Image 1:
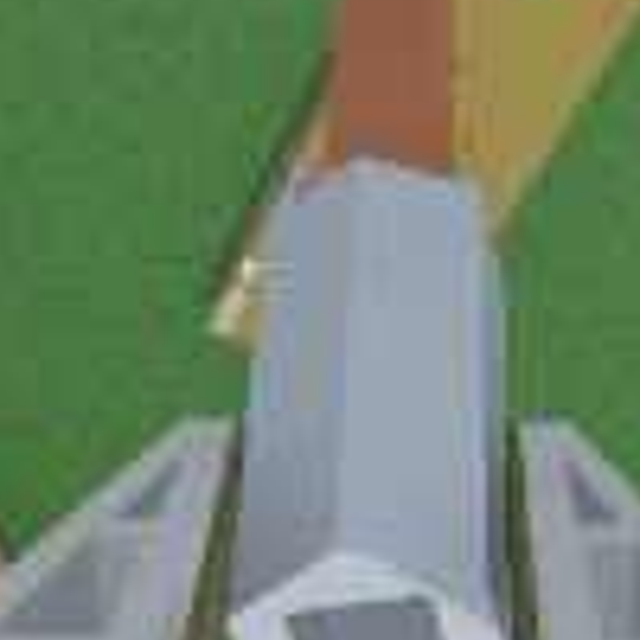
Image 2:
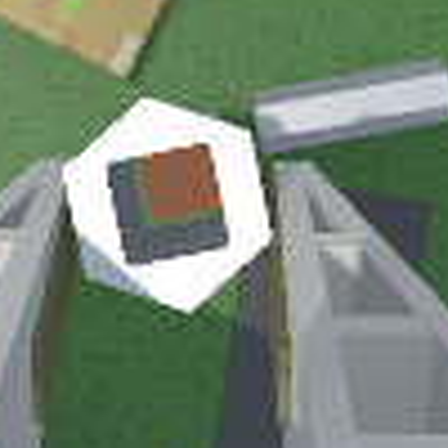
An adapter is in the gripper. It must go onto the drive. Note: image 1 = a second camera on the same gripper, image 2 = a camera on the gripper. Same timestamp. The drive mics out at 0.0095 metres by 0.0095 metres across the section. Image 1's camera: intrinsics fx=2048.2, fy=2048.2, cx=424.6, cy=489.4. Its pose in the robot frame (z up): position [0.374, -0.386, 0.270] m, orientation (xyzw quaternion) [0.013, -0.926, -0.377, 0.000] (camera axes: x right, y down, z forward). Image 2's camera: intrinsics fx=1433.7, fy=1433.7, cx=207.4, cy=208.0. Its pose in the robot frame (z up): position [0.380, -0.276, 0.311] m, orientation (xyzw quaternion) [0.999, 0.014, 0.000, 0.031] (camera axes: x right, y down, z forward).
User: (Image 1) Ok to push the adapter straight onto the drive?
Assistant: Yes. It's lined up and straight, so push it straight on.
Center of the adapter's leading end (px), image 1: [387, 254]
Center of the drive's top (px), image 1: [391, 180]
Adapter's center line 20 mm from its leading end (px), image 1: [381, 418]
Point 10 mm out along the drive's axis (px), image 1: [388, 252]
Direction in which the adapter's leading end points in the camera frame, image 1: [0.01, -0.69, 0.72]
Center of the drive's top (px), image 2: [179, 179]
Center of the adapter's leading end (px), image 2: [178, 181]
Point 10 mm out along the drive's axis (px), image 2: [177, 182]
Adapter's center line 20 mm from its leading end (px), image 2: [174, 190]
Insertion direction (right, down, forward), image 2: [0.00, -0.06, 1.00]
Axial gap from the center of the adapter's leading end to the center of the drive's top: 10.0 mm
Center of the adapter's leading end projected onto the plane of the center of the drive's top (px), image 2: [179, 178]
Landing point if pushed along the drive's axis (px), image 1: [390, 181]
